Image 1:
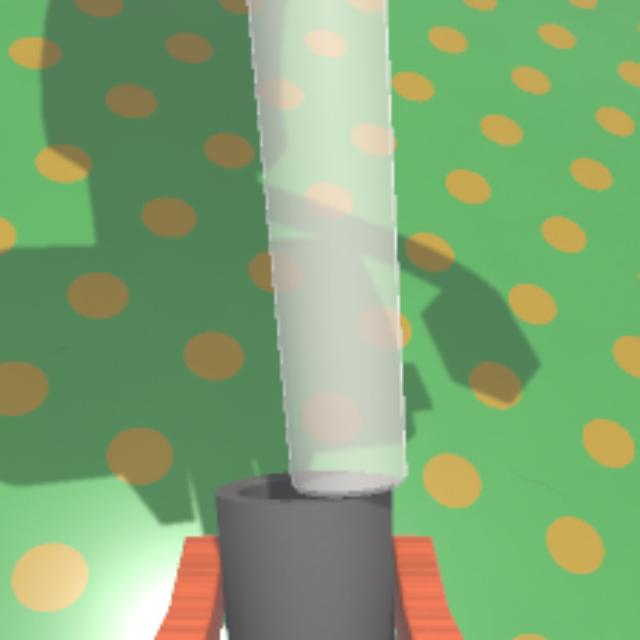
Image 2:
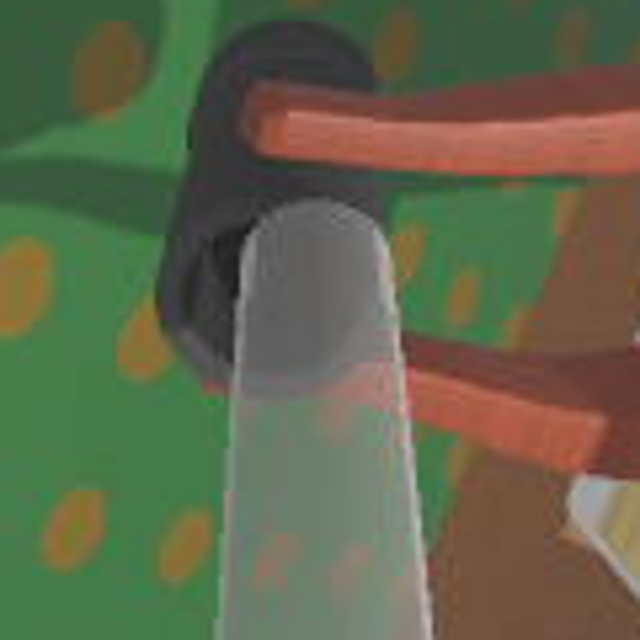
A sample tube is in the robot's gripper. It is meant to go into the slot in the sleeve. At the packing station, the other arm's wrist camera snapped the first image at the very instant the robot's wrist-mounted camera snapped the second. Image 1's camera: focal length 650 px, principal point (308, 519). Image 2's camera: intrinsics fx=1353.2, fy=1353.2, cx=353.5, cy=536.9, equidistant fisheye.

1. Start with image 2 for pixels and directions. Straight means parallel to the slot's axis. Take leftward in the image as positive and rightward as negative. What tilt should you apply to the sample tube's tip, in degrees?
-1.8°
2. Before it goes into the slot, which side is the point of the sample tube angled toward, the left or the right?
It's angled toward the left.
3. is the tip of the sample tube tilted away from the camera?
no
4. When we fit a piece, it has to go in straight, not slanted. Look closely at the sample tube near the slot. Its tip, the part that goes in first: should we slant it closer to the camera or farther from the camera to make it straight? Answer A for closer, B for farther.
B
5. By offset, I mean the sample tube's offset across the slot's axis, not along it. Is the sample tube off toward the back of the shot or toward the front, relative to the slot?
Toward the front
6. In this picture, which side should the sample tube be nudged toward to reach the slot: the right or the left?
It should be nudged toward the left.
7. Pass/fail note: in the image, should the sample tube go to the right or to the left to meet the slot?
To the left
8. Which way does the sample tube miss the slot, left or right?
right
